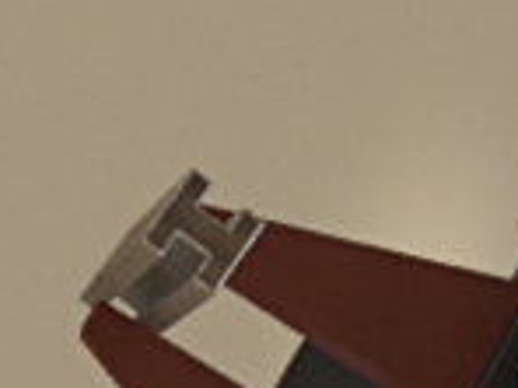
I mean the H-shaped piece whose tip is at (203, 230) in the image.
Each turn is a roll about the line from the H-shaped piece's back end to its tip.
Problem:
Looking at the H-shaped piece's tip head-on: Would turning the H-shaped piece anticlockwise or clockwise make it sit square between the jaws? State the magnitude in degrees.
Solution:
anticlockwise, 5°
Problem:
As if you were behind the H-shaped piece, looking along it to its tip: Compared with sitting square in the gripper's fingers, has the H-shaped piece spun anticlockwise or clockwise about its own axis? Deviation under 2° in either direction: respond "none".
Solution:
anticlockwise
